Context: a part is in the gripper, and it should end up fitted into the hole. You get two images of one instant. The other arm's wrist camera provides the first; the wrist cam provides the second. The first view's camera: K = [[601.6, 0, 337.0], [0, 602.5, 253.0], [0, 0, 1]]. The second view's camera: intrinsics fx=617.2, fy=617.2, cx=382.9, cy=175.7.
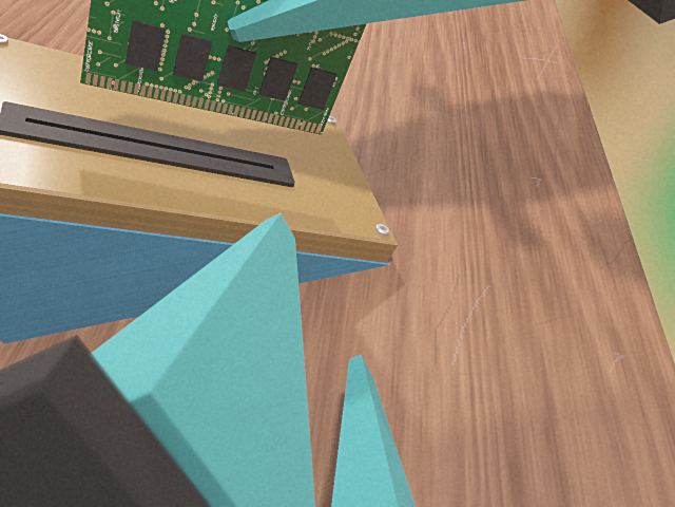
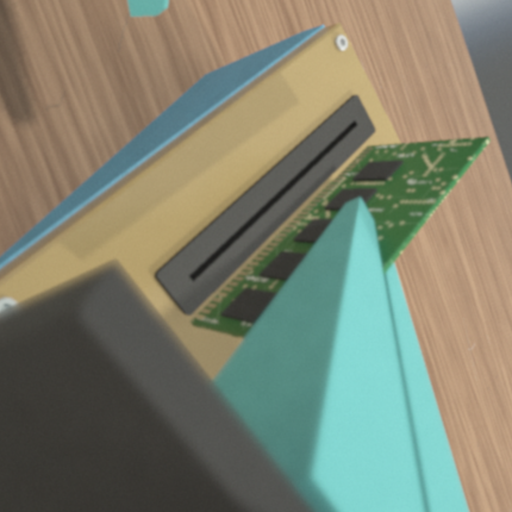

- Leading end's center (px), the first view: [210, 110]
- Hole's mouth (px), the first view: [161, 145]
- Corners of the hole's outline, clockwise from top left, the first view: [30, 118], [270, 165], [271, 168], [29, 122]
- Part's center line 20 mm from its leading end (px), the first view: [226, 54]
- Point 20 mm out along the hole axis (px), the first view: [175, 93]
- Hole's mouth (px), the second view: [283, 191]
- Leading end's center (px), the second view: [291, 223]
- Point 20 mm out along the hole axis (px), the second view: [324, 190]
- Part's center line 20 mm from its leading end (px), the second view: [340, 225]
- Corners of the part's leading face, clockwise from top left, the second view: [194, 316], [364, 148], [366, 153], [198, 320]
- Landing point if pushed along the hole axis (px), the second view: [260, 222]
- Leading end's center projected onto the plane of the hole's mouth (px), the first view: [198, 149]
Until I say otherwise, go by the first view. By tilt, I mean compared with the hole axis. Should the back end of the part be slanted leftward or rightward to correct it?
It should be slanted rightward.
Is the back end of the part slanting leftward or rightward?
It slants leftward.
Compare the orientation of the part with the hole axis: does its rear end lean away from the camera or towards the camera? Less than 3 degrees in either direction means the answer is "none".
none
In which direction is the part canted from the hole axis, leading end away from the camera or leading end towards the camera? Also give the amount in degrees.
1 degree towards
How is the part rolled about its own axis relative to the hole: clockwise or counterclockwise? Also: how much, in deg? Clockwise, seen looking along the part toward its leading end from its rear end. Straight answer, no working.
1 degree clockwise
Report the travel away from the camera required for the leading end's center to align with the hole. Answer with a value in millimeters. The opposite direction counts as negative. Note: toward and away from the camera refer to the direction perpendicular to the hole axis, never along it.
-5.1
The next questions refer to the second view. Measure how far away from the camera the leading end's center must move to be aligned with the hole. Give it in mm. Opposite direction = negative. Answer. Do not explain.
8.7
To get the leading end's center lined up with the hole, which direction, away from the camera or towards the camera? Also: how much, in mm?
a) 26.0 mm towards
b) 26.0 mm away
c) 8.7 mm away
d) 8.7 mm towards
c
